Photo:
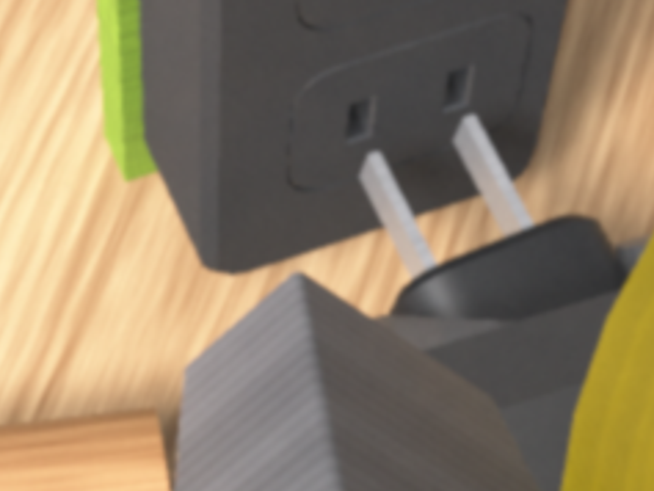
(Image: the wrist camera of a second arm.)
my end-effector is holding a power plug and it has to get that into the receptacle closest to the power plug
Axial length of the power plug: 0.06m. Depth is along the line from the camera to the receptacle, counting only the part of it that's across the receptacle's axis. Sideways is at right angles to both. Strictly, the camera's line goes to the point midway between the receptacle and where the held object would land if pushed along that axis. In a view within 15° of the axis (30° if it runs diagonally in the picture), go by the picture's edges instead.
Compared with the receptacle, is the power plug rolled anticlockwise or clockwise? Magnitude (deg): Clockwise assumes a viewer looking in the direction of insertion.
0°
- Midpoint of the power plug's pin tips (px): [415, 143]
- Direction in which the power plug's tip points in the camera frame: [-0.39, -0.84, 0.38]
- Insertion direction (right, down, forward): [-0.34, -0.75, 0.57]
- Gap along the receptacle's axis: 3 mm
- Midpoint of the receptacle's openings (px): [409, 104]

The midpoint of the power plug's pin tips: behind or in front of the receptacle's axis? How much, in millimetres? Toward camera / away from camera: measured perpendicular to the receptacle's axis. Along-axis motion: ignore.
3 mm behind

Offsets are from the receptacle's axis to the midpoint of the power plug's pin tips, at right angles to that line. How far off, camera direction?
3 mm too far from the camera.

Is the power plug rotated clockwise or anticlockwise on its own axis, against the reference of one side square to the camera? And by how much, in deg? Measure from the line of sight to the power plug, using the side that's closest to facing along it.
20° clockwise
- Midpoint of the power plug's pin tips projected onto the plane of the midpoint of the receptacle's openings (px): [404, 123]

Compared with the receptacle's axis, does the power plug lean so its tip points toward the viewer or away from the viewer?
Toward

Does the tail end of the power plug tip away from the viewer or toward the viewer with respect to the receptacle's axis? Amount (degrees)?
13° away
